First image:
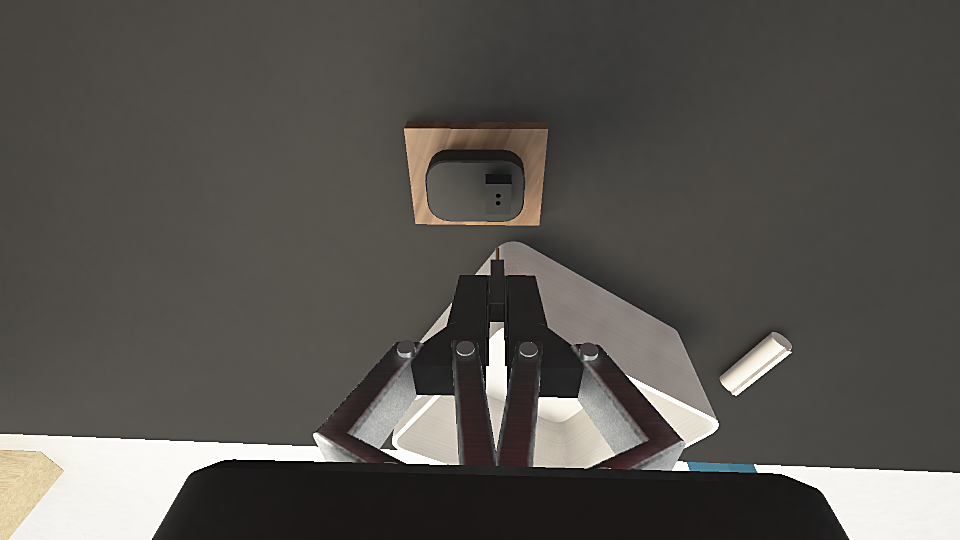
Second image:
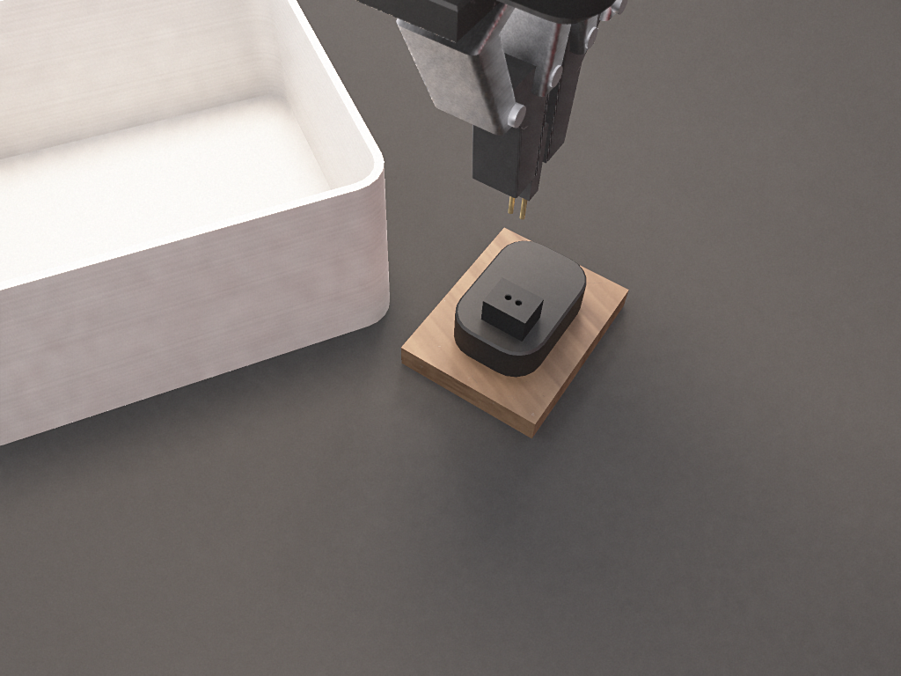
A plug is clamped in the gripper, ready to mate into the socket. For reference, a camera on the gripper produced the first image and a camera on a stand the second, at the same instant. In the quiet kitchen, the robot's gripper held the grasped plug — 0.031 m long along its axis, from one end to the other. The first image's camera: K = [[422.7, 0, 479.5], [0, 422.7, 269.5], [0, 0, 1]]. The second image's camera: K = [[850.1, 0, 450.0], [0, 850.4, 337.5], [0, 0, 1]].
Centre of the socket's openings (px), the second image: (513, 299)
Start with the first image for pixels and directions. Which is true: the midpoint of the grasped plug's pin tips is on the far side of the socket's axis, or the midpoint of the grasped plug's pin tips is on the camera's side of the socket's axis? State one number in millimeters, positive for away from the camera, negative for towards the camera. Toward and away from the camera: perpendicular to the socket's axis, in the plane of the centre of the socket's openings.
+2.8
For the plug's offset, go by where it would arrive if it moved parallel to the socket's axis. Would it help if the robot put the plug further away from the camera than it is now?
No
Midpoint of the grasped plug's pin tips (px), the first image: (497, 252)
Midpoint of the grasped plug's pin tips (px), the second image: (516, 214)
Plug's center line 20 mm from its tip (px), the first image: (497, 289)
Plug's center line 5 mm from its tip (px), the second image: (518, 201)
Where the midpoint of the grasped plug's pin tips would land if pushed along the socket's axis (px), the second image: (505, 295)
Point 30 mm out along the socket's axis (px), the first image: (497, 240)
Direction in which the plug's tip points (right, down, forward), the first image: [0.04, -0.62, 0.78]
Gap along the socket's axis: 33.7 mm
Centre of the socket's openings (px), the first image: (498, 199)
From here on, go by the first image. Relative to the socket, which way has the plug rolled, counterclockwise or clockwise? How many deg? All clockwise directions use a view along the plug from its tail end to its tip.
1° counterclockwise
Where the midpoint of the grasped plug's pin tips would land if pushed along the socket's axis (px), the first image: (497, 205)
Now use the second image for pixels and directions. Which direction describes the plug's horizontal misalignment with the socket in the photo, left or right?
Left
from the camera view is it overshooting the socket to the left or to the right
to the left
